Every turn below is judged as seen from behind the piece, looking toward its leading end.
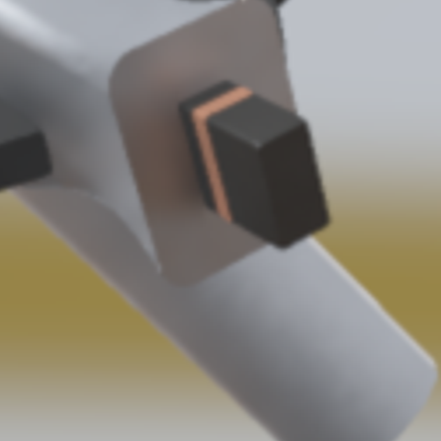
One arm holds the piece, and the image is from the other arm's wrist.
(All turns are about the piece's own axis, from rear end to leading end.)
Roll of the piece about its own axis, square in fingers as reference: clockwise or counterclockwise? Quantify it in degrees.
clockwise, 5°
